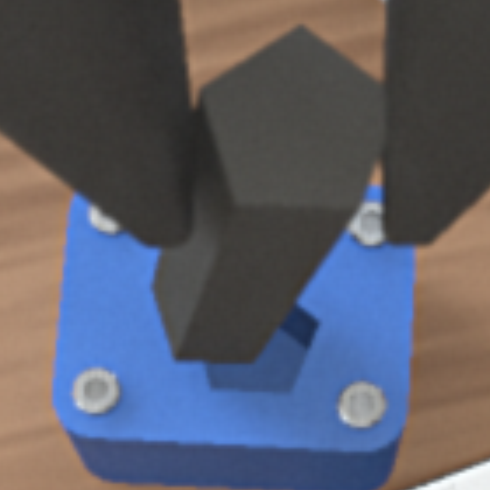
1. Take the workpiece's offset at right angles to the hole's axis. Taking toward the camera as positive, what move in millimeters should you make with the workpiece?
3.4 mm

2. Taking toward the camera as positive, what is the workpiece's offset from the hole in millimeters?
-3.4 mm

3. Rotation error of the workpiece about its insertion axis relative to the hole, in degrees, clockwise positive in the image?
-3

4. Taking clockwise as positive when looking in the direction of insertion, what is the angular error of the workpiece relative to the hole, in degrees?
-3°

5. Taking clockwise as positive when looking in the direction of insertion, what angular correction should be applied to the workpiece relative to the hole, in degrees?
3°

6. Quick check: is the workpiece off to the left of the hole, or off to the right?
It's off to the left.

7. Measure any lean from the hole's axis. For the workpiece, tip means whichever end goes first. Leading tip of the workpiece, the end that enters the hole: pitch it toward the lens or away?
Toward the lens

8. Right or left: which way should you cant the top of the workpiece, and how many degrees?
Left, 6 degrees

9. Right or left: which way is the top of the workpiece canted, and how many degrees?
Right, 6 degrees
